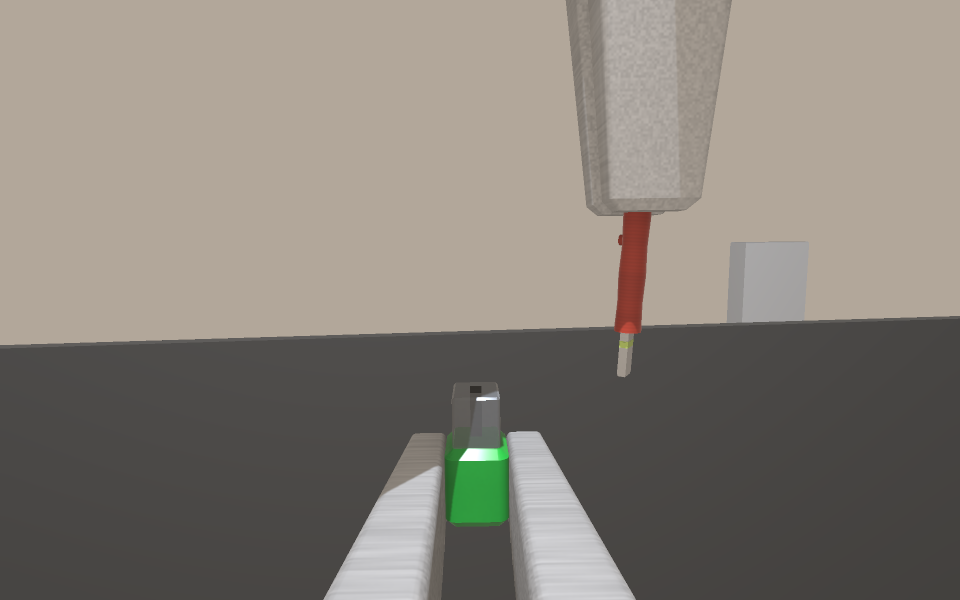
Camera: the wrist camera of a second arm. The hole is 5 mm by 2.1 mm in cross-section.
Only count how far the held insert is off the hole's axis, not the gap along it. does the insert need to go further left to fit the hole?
yes
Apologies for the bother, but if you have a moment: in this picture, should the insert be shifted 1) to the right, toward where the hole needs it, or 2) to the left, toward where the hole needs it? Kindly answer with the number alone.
2
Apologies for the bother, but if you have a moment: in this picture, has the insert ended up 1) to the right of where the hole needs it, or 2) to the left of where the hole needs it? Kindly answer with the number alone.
1
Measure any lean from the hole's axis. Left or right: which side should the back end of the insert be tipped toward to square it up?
Left
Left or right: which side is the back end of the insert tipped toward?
Right
